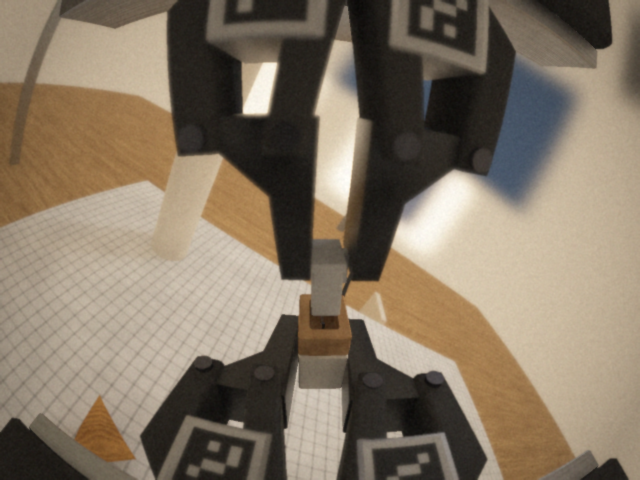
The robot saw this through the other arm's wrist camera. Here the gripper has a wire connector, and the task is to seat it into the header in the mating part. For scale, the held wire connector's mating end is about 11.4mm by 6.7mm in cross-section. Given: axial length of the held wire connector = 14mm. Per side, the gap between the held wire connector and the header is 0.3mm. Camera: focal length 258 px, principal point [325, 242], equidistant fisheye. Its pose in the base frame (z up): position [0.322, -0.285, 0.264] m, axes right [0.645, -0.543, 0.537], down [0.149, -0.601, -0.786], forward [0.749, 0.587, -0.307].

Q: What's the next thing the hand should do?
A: It's lined up and straight, so guide it straight in.

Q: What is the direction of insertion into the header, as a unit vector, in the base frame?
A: [0.41, -0.25, -0.87]

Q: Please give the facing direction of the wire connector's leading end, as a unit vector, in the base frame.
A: [0.42, -0.28, -0.86]

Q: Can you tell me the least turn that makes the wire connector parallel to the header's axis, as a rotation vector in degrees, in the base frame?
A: [2, 0, 1]
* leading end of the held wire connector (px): [324, 301]
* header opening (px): [323, 313]
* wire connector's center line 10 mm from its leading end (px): [326, 267]
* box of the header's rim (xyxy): [309, 299, 339, 329]
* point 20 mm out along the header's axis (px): [329, 244]
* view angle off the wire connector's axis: 52.6°
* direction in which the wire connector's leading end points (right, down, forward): [-0.04, 0.91, 0.41]
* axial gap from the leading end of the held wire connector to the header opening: 3.9 mm
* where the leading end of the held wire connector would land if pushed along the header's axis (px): [323, 313]
